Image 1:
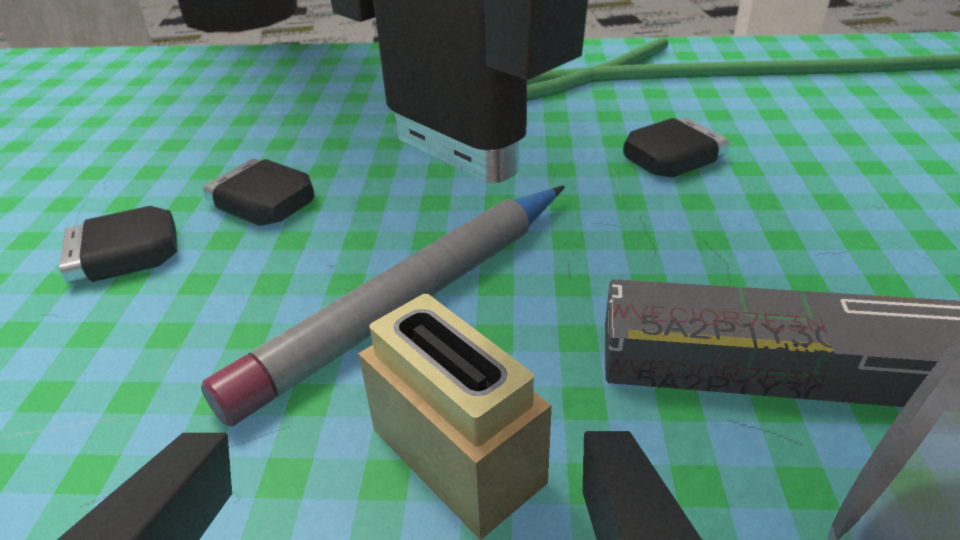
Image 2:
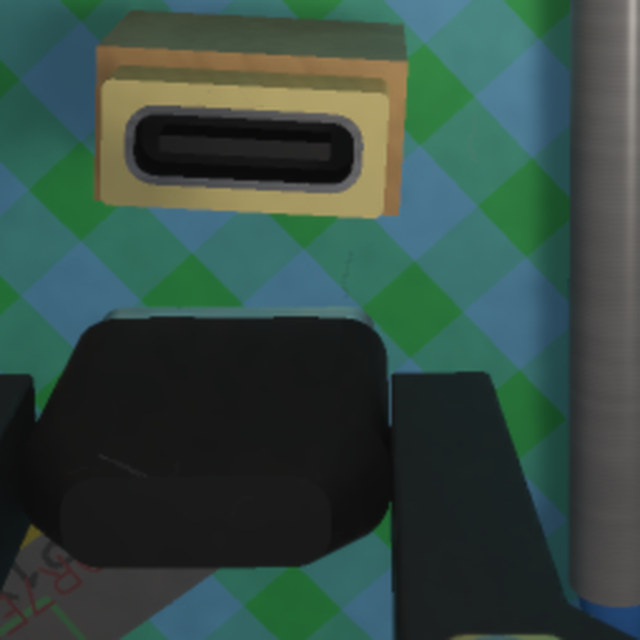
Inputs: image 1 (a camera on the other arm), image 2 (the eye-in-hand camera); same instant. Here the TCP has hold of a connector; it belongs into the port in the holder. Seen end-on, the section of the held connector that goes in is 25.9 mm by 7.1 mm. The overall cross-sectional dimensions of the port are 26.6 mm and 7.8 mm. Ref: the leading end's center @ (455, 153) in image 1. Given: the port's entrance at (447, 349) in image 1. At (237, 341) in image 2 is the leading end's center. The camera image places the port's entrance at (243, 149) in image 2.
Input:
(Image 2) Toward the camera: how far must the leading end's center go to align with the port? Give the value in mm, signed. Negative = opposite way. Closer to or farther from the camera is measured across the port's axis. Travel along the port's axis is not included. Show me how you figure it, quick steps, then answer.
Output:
Image 2: leading end at (237, 341), port at (243, 149)
Image 1: leading end at (455, 153), port at (447, 349)
Let g be the gap along the axis, d the offset away from image 2's camera, and s the offset to the right in image 2
s ≈ 4.8 mm
In image 2 it looks 17.4 mm out along the axis: 0.28 g + 0.96 d - 0.05 s = 17.4
In image 1 it looks 33.6 mm out along the axis: 0.71 g + 0.28 d + 0.64 s = 33.6
Solving: g = 40.4 mm, d = 6.6 mm
=> 6.6

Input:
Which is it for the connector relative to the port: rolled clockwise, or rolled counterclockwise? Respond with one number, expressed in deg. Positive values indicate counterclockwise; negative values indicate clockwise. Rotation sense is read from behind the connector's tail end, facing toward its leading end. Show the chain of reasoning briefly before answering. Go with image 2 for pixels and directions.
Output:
Across its leading end, its midline runs from (100, 342) to (374, 341)
Matched to the port, that would run from (100, 334) to (374, 348)
So it's rolled about 3° counterclockwise
=> 3

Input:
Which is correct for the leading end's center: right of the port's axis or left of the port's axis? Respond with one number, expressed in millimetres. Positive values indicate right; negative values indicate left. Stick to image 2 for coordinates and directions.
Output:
4.8
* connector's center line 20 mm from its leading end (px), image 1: (448, 38)
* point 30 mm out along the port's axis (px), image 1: (437, 226)
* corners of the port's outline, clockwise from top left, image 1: (393, 325), (422, 309), (507, 375), (477, 396)
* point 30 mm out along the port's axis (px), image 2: (217, 228)
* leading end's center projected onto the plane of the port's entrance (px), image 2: (267, 211)
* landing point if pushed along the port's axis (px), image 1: (466, 324)

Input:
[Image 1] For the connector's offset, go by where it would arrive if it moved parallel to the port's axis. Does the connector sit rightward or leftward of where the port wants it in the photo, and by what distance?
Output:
Rightward, 4.1 mm
